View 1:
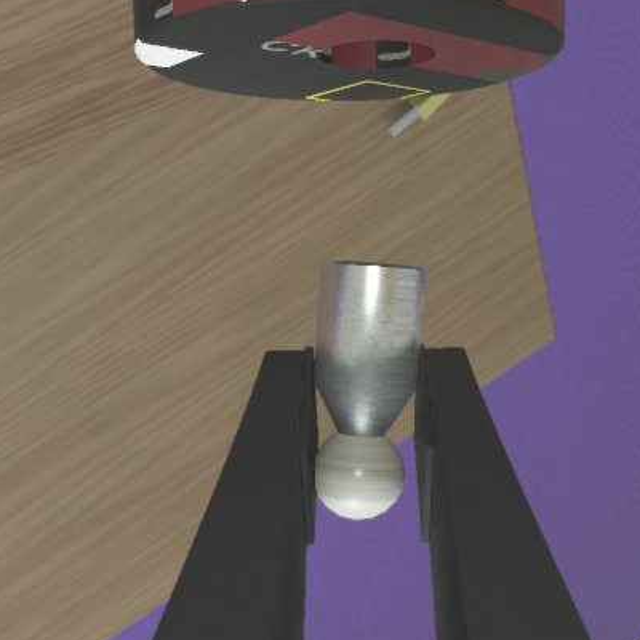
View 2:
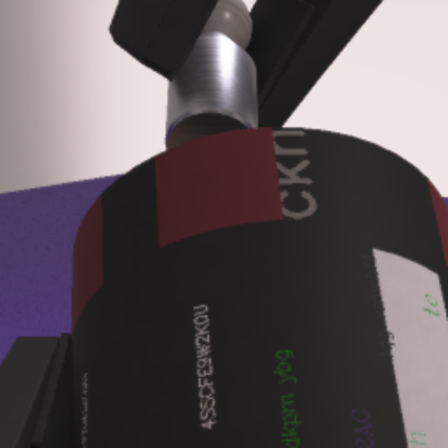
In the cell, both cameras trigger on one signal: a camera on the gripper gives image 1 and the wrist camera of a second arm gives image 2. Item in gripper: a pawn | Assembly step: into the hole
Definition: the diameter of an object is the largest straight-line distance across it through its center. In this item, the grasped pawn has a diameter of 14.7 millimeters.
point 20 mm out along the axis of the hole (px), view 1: [379, 217]
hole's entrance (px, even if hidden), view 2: [256, 245]
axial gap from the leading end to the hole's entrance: 26 mm
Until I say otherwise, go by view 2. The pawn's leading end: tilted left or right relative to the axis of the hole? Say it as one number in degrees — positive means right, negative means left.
-4.1
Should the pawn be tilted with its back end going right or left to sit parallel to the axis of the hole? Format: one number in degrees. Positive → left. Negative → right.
4.1
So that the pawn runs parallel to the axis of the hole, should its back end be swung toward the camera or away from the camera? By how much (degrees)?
3.1° toward
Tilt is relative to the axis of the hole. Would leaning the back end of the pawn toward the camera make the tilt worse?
No
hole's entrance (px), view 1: [377, 55]
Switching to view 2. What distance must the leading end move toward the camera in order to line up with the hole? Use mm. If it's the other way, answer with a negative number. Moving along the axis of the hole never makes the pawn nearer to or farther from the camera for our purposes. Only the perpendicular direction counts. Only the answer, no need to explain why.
7
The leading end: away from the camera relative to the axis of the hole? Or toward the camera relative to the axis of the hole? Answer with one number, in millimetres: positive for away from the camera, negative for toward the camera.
7
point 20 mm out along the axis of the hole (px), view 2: [245, 139]
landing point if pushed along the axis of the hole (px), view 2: [222, 277]
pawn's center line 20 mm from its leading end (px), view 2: [213, 62]
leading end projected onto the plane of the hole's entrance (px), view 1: [370, 70]
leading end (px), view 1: [373, 264]
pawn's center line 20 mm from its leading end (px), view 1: [363, 407]
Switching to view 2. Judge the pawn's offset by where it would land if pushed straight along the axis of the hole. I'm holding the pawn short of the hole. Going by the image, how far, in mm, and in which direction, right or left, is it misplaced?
5 mm, left
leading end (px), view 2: [211, 146]
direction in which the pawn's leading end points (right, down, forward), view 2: [0.03, 0.84, -0.54]
